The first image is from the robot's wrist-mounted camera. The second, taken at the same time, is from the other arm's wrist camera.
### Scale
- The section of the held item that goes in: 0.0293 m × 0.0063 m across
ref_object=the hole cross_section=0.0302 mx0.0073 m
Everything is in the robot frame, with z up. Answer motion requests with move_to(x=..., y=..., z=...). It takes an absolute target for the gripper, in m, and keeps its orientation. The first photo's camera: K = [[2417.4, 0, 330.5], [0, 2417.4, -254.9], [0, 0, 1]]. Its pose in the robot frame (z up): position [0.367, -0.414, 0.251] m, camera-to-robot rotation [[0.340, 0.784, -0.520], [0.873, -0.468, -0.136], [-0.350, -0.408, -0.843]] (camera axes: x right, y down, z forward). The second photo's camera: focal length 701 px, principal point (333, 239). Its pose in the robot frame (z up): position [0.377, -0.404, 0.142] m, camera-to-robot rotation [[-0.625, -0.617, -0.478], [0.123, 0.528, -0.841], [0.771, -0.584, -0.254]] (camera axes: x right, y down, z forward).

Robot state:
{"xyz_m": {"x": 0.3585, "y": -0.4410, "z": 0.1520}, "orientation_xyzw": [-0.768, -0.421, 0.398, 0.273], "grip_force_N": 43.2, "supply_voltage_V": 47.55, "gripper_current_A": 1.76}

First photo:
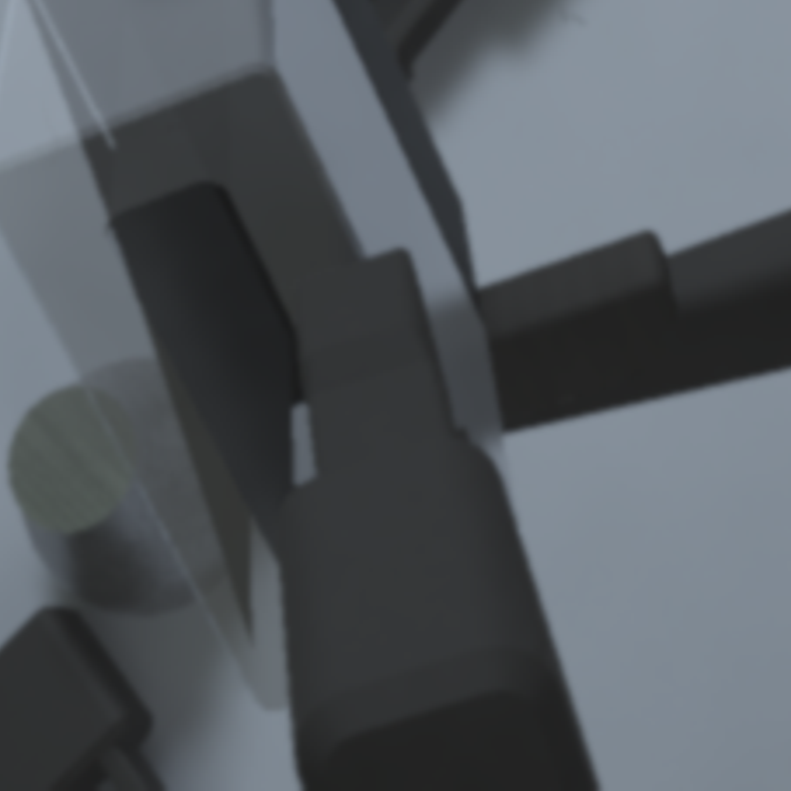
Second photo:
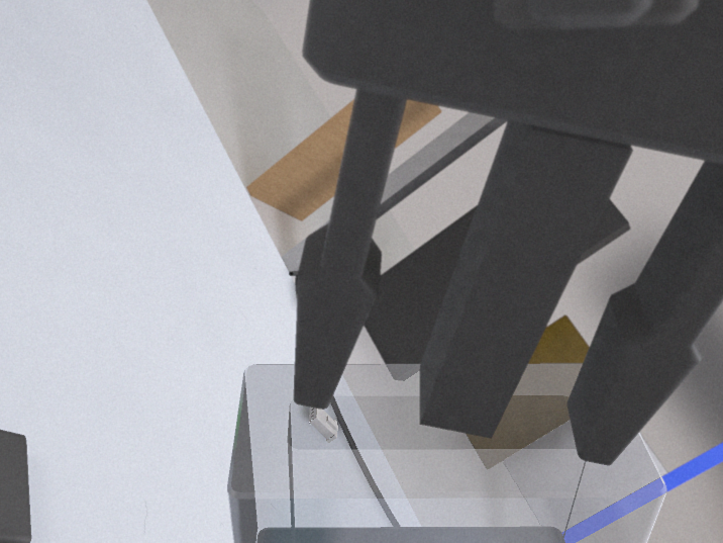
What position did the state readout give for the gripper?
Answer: {"x": 0.3585, "y": -0.4410, "z": 0.1520}
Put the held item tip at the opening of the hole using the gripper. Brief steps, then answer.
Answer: Now at {"x": 0.3585, "y": -0.4410, "z": 0.1520}
Move by {"x": -0.0095, "y": -0.0083, "z": -0.0056}
x: 0.3585 - 0.0095 = 0.3490
y: -0.4410 - 0.0083 = -0.4493
z: 0.1520 - 0.0056 = 0.1464
Final answer: move_to(x=0.3490, y=-0.4493, z=0.1464)
